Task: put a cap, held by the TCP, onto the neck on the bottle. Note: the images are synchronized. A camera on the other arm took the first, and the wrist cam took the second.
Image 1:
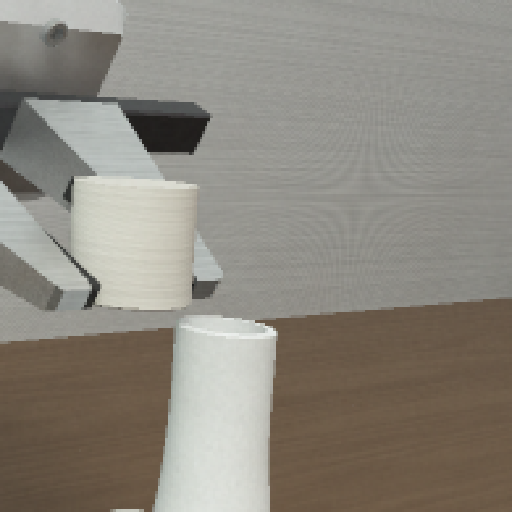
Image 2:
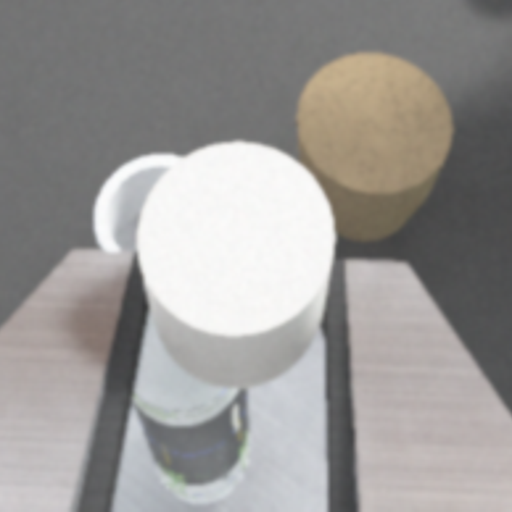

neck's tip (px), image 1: (225, 325)
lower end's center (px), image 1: (127, 299)
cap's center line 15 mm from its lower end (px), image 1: (134, 192)
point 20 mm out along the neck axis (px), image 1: (236, 181)
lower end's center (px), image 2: (237, 297)
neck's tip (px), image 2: (156, 212)
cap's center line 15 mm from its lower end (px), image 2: (236, 239)
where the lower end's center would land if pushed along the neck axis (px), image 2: (238, 305)
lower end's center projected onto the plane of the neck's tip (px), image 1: (126, 316)
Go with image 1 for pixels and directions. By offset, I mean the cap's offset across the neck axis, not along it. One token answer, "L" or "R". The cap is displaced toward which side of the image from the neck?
L
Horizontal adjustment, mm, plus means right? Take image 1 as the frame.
13.4 mm
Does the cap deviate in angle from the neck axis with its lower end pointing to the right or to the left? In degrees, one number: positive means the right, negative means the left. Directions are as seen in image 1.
0
